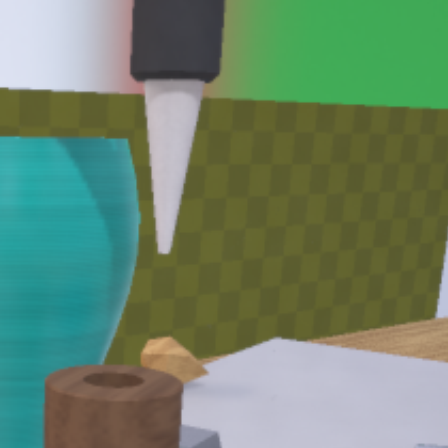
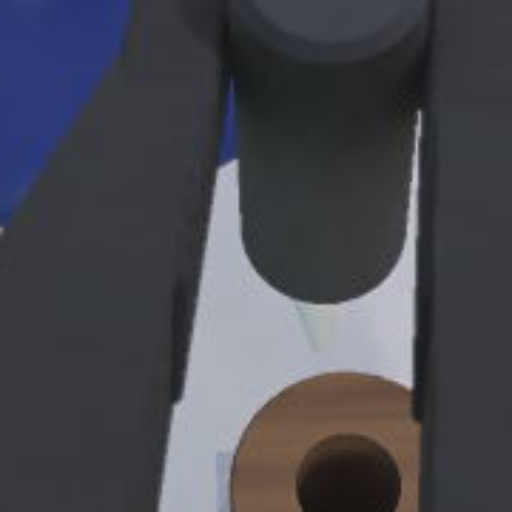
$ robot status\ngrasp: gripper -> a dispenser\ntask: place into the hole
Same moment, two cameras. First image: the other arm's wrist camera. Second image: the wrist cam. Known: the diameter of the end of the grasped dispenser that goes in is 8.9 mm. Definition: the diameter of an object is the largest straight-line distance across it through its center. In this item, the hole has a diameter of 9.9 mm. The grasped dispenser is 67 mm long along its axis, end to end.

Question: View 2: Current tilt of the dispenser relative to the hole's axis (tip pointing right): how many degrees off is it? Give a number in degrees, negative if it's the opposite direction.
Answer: 1

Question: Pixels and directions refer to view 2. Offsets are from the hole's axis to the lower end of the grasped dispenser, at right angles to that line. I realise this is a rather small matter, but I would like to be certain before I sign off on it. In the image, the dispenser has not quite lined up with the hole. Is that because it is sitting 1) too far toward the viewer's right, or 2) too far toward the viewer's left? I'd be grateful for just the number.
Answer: 2

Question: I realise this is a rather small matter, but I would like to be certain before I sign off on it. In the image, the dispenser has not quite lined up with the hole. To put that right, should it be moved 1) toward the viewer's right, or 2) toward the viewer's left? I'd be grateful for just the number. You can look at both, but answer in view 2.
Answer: 1

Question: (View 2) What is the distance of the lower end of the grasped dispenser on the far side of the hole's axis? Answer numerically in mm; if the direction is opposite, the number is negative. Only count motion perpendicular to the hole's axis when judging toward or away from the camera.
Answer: 6.0
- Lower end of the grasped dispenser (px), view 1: [163, 252]
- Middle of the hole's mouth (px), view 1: [113, 379]
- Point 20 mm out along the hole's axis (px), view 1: [118, 255]
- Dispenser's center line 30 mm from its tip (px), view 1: [176, 43]
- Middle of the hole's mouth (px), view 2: [348, 485]
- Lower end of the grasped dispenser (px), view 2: [320, 342]
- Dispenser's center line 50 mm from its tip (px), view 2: [326, 86]
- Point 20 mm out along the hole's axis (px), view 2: [354, 414]
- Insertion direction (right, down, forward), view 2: [0.00, 0.54, 0.84]
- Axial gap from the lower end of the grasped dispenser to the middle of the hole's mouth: 20.5 mm
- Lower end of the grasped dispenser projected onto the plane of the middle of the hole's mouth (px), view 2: [316, 419]
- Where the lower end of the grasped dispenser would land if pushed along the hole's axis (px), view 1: [156, 381]

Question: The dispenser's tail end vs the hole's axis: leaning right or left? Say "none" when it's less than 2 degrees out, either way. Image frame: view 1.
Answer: none
